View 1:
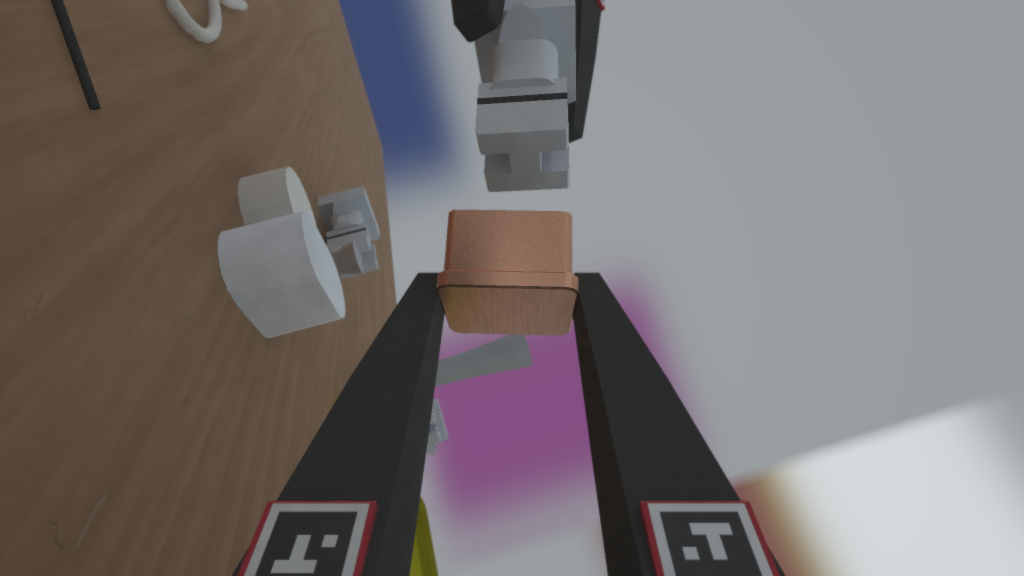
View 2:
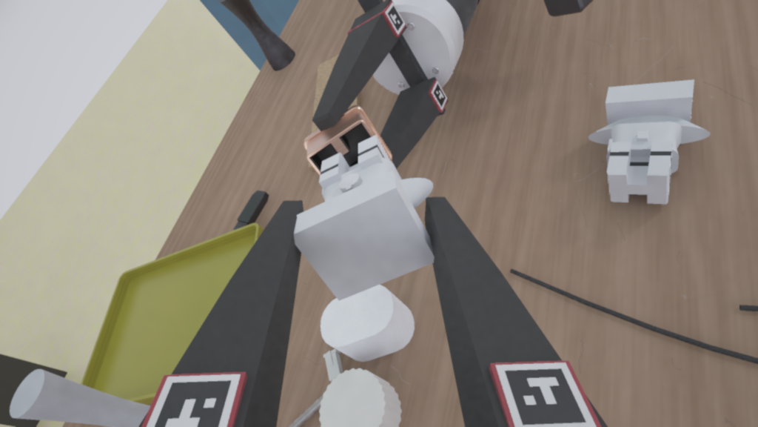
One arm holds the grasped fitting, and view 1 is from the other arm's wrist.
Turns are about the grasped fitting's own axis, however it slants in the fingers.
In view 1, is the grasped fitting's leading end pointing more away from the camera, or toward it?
toward
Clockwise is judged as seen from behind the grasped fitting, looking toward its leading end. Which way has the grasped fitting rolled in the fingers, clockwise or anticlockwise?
anticlockwise
